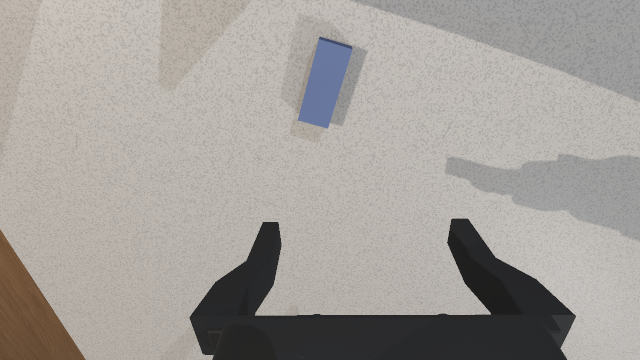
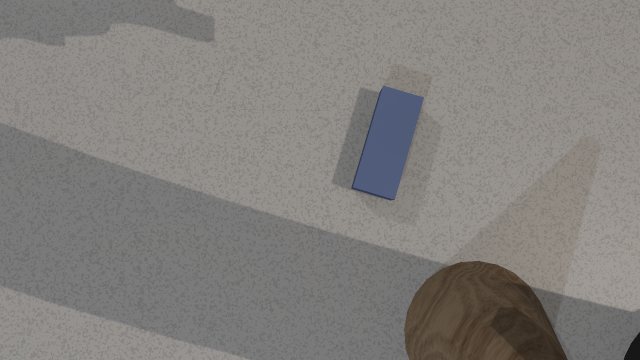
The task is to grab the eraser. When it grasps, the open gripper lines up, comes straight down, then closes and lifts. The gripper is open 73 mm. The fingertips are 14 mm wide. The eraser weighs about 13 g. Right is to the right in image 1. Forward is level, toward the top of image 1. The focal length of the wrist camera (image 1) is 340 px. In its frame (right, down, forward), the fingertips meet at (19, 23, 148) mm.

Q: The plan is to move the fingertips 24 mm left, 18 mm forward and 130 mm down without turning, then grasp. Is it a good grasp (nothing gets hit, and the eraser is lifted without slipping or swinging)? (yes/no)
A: yes

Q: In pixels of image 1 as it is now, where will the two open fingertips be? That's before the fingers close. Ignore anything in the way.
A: (271, 102) and (369, 98)
